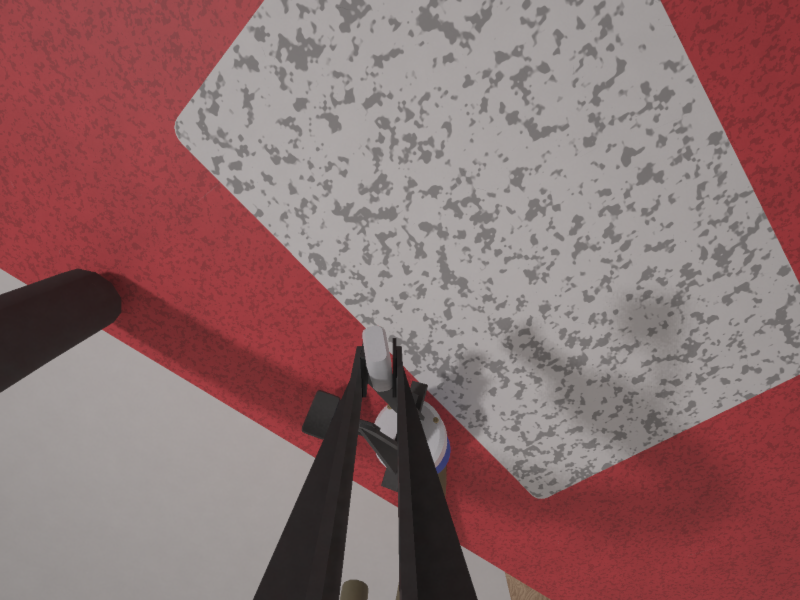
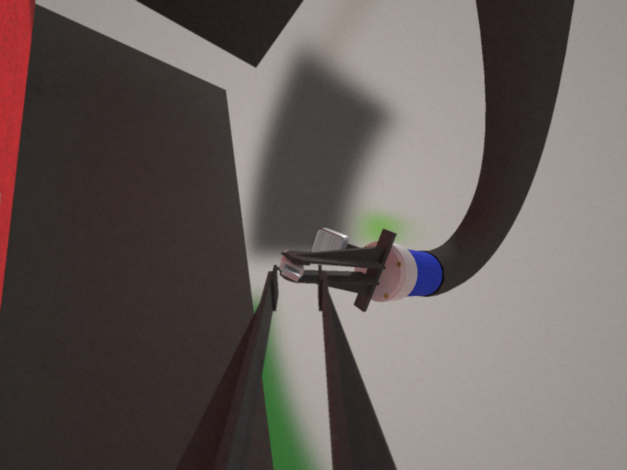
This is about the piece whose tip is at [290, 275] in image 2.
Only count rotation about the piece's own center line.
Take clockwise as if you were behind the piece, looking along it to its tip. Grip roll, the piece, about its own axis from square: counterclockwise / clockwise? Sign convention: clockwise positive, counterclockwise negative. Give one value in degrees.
-10
